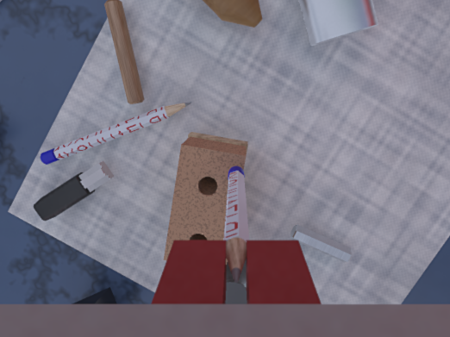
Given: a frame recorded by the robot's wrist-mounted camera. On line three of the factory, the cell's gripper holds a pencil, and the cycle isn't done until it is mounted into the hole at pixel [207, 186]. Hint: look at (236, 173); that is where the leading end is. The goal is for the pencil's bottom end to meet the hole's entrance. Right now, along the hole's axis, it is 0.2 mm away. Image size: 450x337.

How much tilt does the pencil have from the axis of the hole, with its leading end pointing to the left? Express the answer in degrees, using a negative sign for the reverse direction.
+1

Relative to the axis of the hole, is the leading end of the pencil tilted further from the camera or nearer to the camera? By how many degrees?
0°

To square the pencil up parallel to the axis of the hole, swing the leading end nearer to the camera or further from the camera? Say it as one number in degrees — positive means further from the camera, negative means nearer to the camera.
0

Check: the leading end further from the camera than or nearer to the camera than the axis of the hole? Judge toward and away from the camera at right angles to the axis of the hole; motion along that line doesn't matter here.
Nearer

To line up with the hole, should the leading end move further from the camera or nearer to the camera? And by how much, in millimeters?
Further, 10 mm

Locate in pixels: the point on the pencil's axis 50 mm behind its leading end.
(236, 209)

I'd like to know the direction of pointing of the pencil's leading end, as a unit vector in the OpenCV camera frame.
[0.00, -0.15, 0.99]

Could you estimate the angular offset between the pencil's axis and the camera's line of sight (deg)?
15°

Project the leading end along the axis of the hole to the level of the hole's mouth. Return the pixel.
(236, 173)

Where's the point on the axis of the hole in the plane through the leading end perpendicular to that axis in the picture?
(207, 186)
